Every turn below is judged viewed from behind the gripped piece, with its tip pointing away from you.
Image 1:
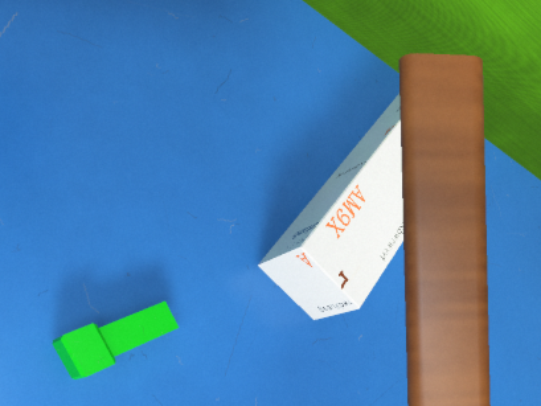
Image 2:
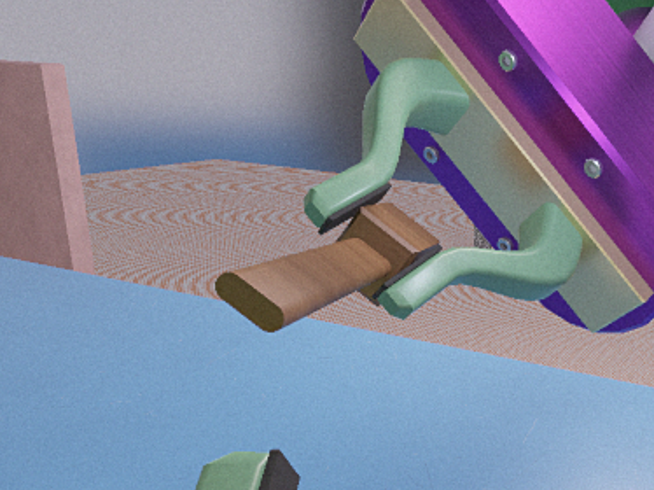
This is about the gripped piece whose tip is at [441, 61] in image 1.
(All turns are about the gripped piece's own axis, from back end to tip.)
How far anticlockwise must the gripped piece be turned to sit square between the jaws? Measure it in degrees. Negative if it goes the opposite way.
12.3
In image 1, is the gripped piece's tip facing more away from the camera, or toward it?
away
